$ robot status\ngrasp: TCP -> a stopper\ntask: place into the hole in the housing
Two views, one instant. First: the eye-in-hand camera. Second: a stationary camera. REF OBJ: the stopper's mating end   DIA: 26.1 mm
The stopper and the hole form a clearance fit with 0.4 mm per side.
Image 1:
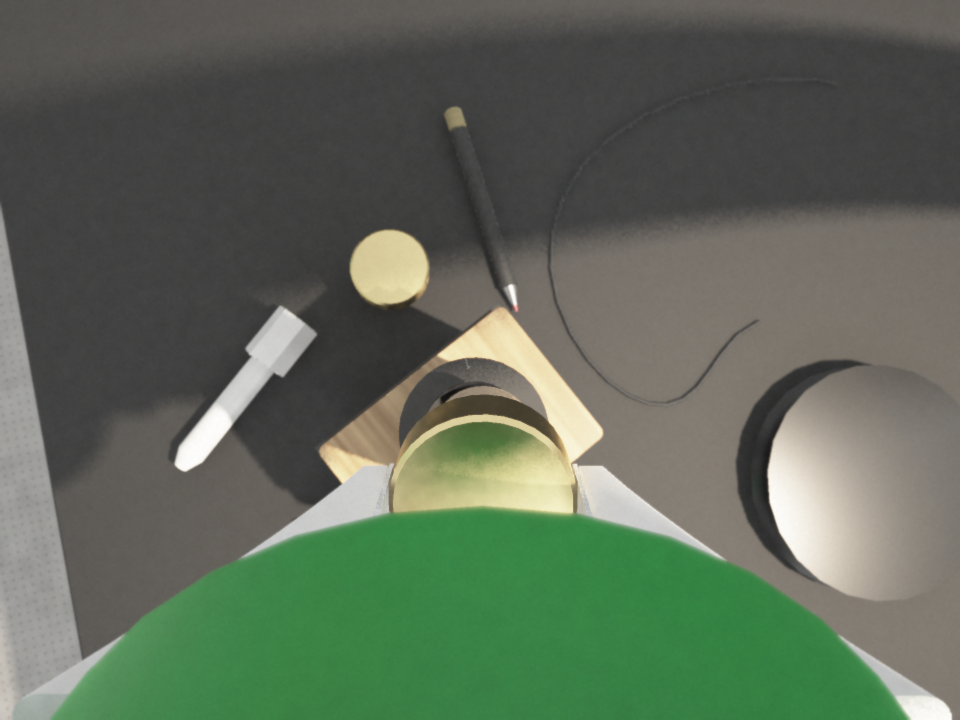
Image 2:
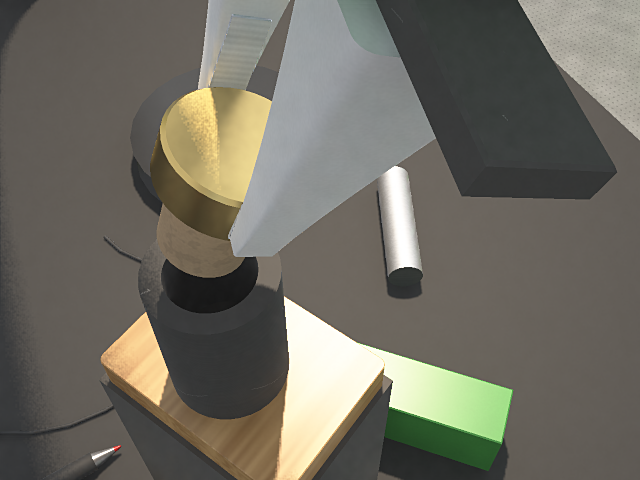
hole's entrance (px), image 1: (474, 432)
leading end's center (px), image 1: (483, 433)
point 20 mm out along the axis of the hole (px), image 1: (480, 433)
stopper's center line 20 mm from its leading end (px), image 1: (483, 467)
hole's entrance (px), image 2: (209, 271)
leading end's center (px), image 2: (202, 238)
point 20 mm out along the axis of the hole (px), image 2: (200, 227)
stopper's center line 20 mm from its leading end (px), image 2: (222, 191)
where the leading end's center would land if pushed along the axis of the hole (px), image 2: (209, 268)
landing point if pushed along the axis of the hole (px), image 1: (479, 432)

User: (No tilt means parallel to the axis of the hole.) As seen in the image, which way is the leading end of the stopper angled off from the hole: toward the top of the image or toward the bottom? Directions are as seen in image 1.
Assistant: top

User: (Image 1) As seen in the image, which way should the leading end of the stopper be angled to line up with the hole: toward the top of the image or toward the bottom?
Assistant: bottom

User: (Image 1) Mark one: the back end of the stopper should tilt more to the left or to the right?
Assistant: right

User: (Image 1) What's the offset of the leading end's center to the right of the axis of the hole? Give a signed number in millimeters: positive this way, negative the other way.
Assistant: 1

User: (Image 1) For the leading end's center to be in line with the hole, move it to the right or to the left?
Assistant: left

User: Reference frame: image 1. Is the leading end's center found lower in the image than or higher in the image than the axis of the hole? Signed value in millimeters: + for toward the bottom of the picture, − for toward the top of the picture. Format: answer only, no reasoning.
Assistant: 0
